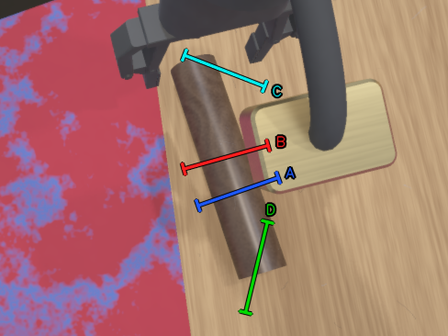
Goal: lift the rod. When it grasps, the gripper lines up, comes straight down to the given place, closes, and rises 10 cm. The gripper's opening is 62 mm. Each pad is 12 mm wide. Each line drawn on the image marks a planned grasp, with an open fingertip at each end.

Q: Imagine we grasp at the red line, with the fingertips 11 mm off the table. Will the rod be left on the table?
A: No
